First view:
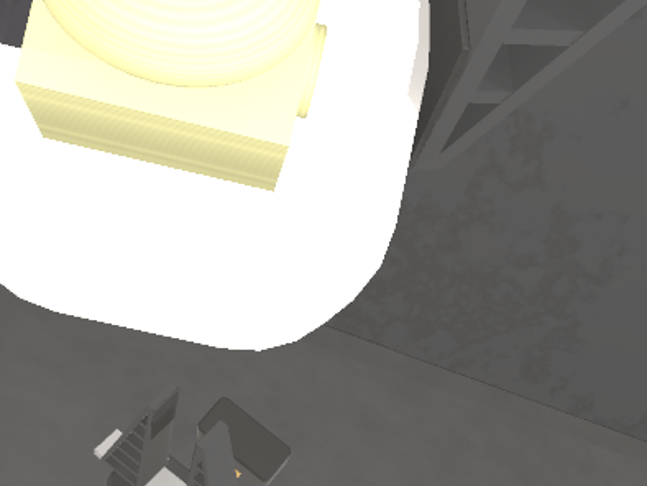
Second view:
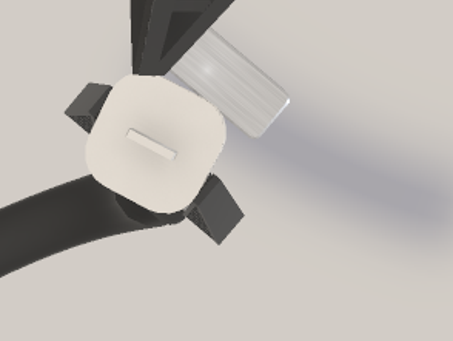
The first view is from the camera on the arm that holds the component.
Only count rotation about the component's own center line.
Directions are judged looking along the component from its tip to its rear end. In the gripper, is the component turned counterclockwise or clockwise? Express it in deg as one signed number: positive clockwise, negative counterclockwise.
-12
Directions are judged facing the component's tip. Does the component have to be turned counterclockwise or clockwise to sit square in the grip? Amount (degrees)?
Clockwise, 12 degrees
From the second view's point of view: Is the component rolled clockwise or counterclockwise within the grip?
Counterclockwise
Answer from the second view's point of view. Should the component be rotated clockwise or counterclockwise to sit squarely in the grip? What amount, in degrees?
Clockwise, 12 degrees
